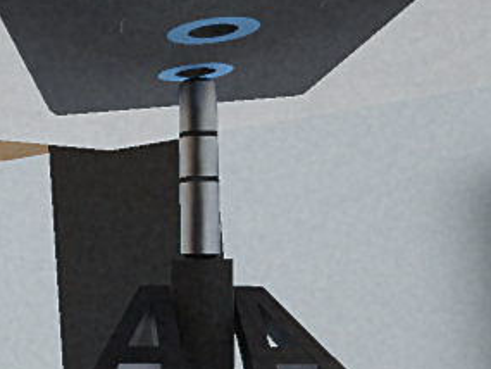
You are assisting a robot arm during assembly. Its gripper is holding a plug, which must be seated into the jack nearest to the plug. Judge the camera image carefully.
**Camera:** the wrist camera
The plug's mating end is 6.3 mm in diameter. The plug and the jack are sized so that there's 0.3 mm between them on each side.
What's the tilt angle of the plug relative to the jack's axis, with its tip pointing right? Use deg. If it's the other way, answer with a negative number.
4
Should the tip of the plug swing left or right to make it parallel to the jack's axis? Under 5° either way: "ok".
ok
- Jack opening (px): [195, 72]
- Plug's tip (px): [197, 79]
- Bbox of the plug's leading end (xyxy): [184, 76, 211, 82]
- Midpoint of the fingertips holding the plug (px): [199, 293]
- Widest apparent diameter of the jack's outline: 42 px
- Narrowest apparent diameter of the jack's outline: 9 px
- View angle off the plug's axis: 78°
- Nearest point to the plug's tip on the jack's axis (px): [196, 79]
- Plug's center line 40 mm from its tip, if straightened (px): [217, 320]
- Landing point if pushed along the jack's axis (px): [196, 72]
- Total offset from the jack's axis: 0.2 mm
